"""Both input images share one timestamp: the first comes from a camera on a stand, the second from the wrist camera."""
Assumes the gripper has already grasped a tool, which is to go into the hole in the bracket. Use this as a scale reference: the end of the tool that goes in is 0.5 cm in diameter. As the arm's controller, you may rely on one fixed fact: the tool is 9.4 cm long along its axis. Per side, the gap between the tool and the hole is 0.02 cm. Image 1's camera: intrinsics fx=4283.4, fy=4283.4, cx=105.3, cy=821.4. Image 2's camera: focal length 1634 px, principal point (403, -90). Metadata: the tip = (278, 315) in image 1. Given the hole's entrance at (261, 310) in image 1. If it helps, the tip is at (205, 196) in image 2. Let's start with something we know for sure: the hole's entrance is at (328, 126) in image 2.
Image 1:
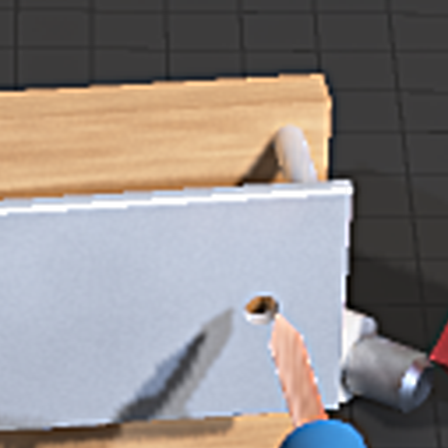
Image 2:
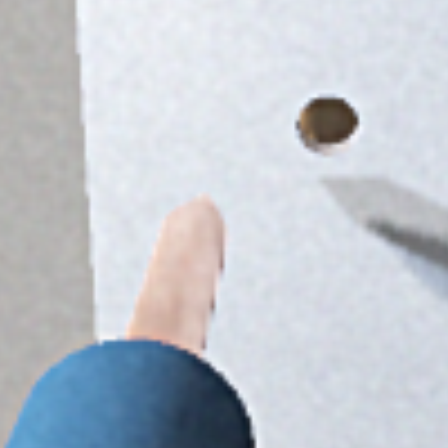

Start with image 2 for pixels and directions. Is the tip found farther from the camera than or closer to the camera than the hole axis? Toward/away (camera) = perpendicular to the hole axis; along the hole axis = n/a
Farther
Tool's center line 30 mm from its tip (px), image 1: (312, 430)
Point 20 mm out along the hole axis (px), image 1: (283, 384)
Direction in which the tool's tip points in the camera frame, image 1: [-0.14, -0.65, 0.75]
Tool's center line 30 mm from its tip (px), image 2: (151, 390)
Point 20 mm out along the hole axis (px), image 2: (319, 217)
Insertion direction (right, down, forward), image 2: [-0.01, -0.20, 0.98]
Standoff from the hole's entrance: 14.7 mm
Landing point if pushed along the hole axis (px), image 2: (223, 131)
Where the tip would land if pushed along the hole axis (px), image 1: (262, 261)
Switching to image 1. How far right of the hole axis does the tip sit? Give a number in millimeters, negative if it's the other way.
2.2
